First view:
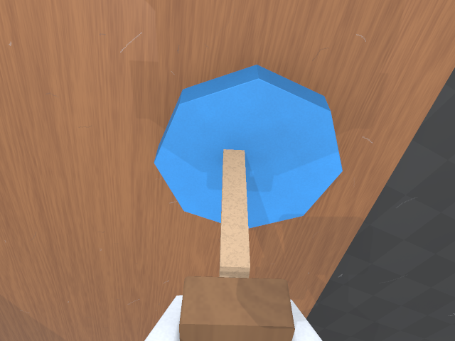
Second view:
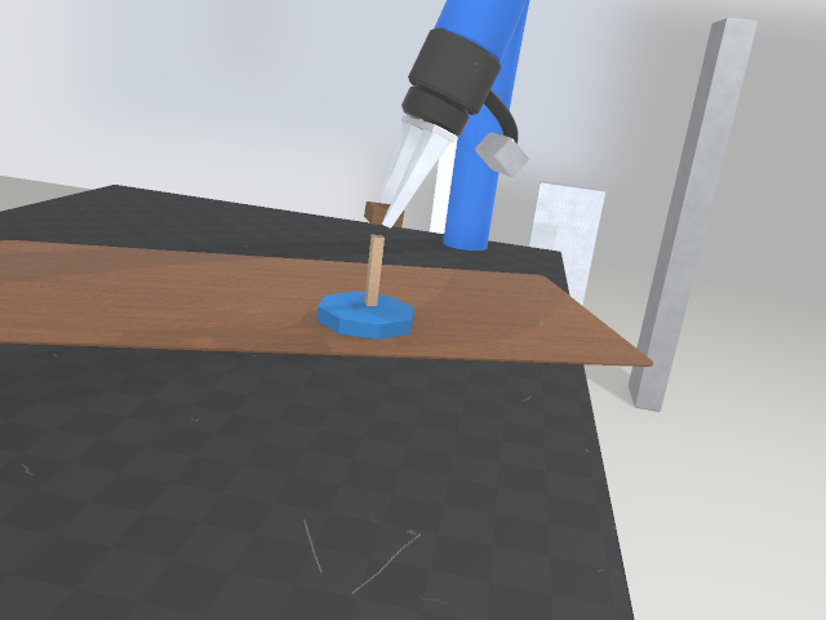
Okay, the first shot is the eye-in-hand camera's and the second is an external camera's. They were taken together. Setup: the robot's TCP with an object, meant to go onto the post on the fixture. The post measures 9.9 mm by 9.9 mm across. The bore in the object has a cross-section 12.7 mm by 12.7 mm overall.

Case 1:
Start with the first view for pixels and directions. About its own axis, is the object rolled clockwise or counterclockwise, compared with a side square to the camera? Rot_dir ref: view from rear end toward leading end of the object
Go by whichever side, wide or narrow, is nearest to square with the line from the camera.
Clockwise

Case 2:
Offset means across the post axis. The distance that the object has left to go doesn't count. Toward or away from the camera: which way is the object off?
Toward the camera

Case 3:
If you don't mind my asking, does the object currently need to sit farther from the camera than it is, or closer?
farther

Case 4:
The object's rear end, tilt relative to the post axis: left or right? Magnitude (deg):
1 degree right

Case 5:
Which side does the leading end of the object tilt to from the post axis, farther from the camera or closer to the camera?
Farther

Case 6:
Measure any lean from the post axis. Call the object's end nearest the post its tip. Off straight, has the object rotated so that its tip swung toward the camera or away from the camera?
Away from the camera

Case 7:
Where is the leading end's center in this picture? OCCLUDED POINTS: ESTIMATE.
[233, 307]

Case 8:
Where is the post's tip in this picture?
[234, 275]

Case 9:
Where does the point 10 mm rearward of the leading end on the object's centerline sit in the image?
[233, 339]

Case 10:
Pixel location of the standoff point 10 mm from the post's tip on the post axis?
[234, 303]

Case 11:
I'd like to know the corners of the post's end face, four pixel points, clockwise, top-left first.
[220, 266], [250, 267], [247, 284], [219, 283]

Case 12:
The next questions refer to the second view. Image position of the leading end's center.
[382, 221]

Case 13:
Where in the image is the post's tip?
[377, 236]

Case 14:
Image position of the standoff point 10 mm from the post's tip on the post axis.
[379, 225]

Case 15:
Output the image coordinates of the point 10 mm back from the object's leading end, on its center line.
[384, 211]

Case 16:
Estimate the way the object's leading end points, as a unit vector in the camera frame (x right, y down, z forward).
[-0.18, 0.94, 0.29]

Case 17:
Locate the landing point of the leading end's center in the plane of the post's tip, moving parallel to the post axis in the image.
[381, 236]

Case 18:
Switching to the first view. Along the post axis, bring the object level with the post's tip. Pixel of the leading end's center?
[233, 270]
